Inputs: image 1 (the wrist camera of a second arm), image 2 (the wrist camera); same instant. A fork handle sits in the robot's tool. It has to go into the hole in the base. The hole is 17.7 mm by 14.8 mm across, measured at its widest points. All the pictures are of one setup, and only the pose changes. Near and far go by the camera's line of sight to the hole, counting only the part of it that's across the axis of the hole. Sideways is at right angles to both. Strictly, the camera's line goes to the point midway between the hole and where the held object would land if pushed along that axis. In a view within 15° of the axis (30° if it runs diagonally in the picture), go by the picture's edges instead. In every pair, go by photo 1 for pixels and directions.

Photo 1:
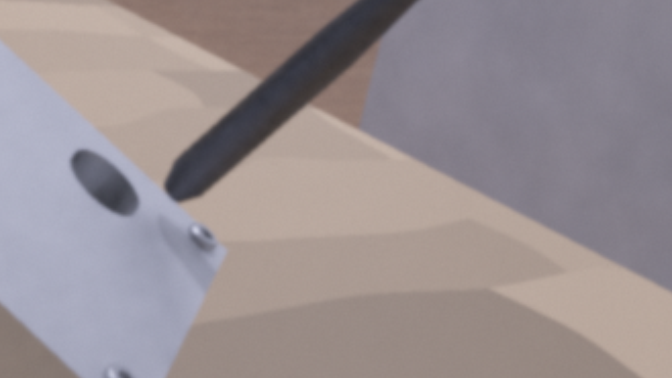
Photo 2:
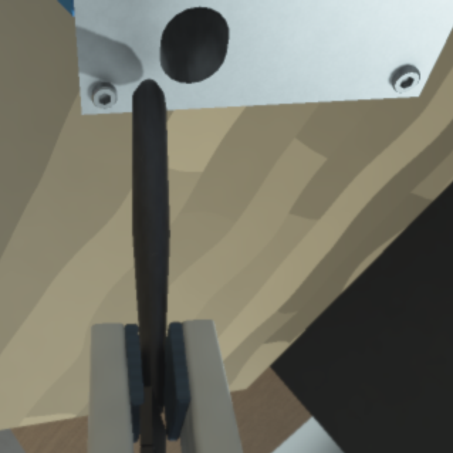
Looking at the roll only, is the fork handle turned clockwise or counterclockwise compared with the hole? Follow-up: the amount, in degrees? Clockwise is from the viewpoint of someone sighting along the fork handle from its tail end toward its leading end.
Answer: Counterclockwise, 10.6°
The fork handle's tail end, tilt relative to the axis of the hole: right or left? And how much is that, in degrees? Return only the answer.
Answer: Right, 4.1°
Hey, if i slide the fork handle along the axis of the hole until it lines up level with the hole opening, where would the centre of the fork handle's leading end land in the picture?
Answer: [154, 209]
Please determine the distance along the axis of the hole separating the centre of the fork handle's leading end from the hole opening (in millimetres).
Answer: 4.8 mm

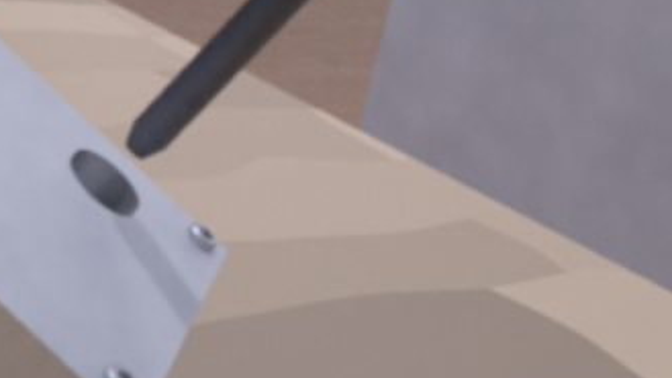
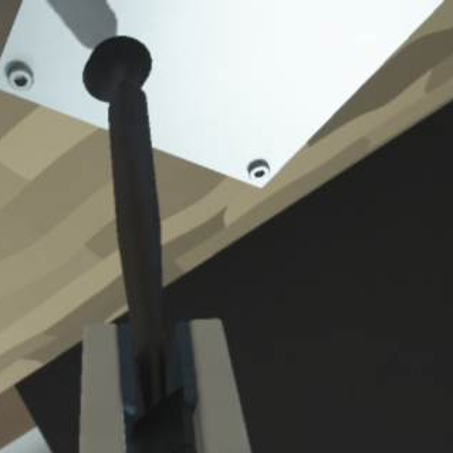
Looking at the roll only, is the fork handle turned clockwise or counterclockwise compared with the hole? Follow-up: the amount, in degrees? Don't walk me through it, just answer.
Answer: 0.0°
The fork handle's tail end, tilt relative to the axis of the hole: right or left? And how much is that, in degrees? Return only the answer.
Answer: Right, 0.2°
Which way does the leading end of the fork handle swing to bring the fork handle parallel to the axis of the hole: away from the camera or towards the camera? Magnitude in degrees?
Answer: Towards, 0.4°
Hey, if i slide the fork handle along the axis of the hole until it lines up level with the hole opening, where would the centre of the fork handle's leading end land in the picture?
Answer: [100, 186]
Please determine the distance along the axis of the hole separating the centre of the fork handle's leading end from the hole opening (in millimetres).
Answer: 9.4 mm
